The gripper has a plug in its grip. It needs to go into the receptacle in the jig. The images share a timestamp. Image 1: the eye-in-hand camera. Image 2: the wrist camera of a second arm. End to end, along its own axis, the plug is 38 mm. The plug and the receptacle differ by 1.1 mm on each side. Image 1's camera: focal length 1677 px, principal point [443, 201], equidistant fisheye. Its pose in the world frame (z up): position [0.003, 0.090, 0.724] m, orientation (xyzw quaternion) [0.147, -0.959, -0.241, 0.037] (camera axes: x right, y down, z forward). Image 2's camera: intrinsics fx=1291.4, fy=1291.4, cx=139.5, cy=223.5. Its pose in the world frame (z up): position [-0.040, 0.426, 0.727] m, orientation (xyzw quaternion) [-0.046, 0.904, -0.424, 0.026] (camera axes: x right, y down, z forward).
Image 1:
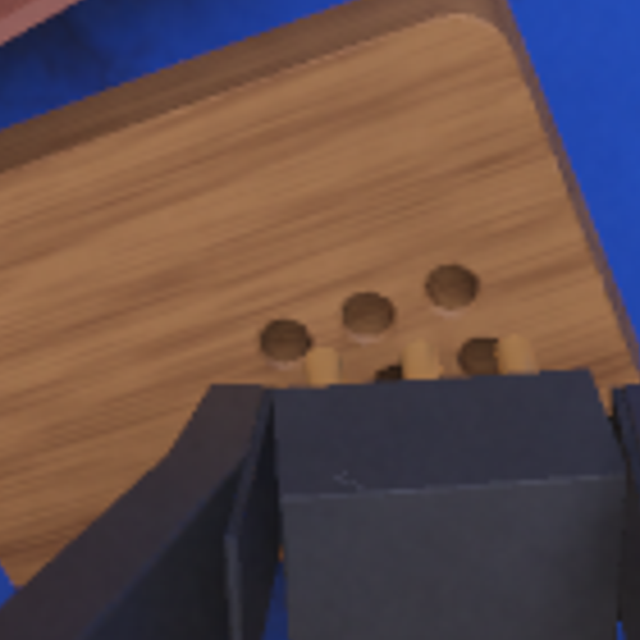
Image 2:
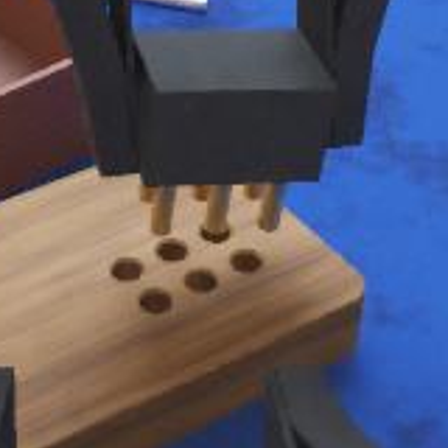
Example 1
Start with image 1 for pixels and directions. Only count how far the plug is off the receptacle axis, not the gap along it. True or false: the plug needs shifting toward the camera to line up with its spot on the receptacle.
False

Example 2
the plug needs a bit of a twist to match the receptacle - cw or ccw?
ccw

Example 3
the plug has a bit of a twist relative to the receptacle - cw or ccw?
cw

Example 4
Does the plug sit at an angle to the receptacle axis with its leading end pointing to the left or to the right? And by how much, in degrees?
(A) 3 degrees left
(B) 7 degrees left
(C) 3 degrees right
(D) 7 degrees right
B

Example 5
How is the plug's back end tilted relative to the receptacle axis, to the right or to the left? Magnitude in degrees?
7 degrees right

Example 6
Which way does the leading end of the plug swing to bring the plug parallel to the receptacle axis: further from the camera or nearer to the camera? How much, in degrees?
3 degrees nearer

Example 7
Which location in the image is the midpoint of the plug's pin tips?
[419, 397]

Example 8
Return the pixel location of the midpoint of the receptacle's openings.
[383, 353]

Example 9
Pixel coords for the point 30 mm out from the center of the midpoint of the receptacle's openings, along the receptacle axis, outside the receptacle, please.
[376, 490]

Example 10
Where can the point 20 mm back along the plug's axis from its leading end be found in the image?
[437, 487]

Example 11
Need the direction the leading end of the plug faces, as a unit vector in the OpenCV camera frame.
[-0.12, -0.43, 0.90]

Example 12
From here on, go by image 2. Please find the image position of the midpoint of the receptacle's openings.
[186, 264]

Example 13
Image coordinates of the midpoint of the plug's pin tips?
[207, 211]

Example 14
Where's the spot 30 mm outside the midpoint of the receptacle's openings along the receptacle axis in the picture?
[189, 156]

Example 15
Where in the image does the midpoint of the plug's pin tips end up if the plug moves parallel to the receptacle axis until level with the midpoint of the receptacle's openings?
[206, 256]

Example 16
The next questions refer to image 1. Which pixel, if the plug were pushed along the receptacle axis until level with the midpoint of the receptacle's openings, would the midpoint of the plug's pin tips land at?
[420, 341]
